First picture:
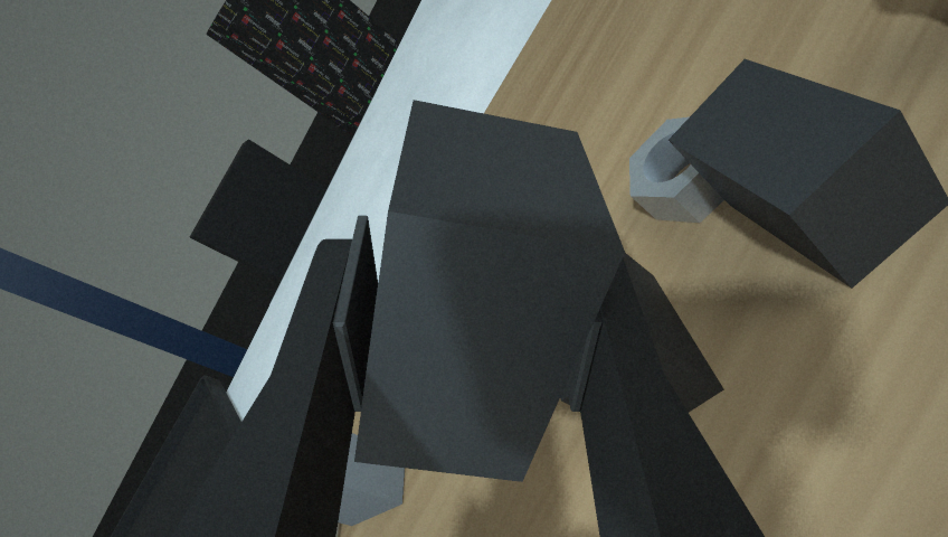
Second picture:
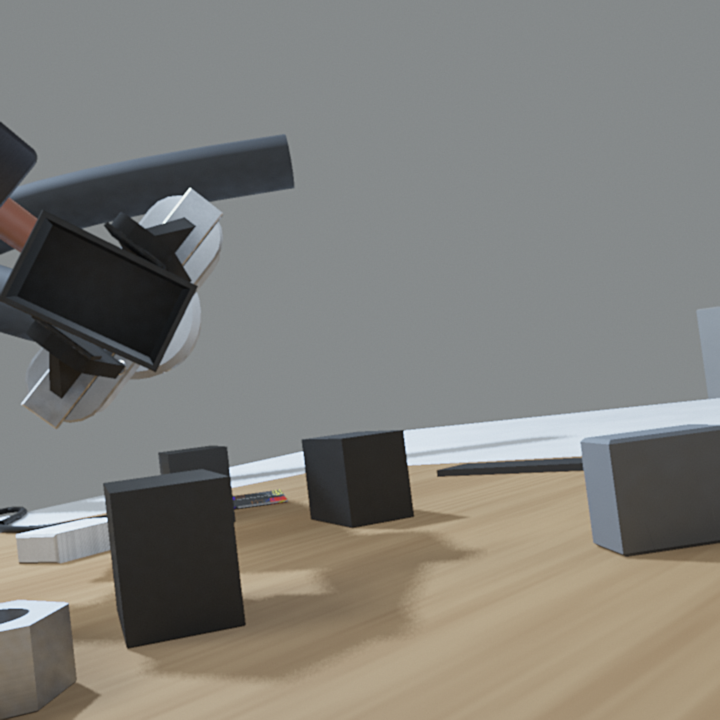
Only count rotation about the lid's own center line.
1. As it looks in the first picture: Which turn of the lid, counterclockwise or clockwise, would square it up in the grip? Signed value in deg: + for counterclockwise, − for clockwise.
11

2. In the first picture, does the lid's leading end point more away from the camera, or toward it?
away

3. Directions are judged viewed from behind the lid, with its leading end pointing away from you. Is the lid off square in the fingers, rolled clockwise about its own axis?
yes

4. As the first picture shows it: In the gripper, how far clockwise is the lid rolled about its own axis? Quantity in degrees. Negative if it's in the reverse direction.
11

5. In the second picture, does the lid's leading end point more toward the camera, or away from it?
toward
